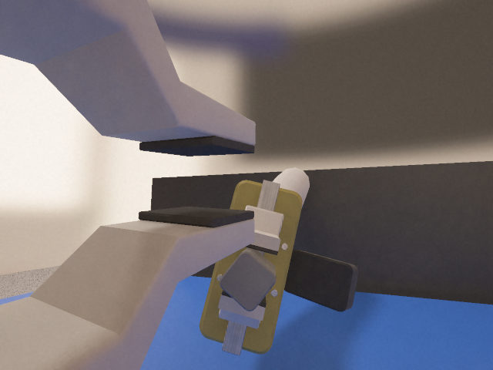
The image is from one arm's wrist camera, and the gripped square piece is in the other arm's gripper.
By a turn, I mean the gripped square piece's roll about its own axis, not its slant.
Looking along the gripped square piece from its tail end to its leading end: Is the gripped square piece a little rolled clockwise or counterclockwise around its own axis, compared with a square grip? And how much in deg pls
counterclockwise, 25°

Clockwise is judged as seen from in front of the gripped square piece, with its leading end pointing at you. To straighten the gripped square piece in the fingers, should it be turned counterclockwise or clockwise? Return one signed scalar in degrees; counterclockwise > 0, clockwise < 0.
+25

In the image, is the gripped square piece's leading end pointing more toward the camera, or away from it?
toward

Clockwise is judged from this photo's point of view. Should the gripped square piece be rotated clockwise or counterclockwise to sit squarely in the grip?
counterclockwise
